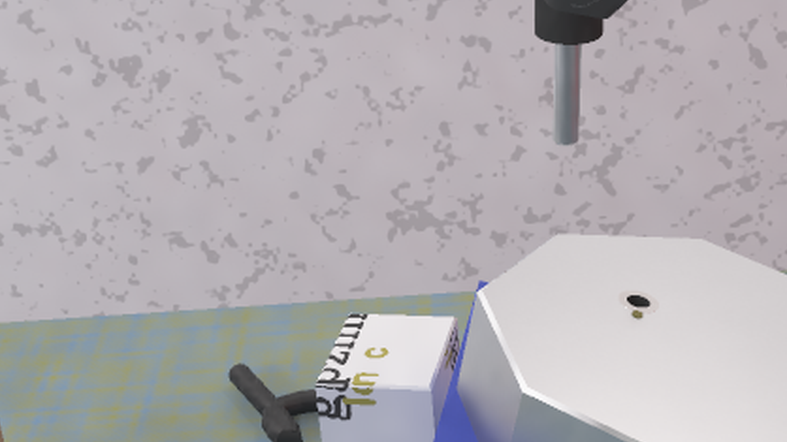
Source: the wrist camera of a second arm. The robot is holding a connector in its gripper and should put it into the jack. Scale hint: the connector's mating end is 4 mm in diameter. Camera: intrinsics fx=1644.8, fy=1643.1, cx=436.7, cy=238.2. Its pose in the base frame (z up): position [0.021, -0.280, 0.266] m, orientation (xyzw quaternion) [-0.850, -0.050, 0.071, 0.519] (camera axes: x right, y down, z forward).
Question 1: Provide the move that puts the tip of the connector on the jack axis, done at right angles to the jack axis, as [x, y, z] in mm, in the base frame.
[18.4, 25.5, -4.5]
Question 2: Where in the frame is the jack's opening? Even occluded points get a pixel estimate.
[638, 301]
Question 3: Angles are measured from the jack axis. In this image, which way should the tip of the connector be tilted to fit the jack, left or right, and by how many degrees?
Left, 10 degrees
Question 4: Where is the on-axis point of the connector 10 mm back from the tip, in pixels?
[567, 82]
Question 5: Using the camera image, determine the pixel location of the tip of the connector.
[565, 142]
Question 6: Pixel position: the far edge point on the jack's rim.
[639, 295]
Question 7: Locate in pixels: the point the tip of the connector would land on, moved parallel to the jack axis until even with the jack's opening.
[517, 351]
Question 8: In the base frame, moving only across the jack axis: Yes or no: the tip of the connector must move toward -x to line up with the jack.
no
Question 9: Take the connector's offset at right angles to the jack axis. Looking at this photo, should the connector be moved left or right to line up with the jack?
It should be moved right.
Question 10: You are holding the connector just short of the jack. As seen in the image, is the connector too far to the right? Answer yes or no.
No
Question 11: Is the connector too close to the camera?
Yes.
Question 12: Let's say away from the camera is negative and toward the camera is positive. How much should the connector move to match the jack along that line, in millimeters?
-26.2 mm
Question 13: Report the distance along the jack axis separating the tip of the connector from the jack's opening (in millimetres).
38.6
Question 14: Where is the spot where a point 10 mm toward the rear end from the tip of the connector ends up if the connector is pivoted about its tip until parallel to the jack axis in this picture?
[579, 83]
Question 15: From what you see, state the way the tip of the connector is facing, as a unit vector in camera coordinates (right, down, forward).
[0.01, 0.88, 0.47]
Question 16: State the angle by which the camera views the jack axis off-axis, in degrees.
61
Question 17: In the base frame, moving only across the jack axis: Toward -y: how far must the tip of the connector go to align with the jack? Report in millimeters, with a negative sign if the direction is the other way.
-25.5
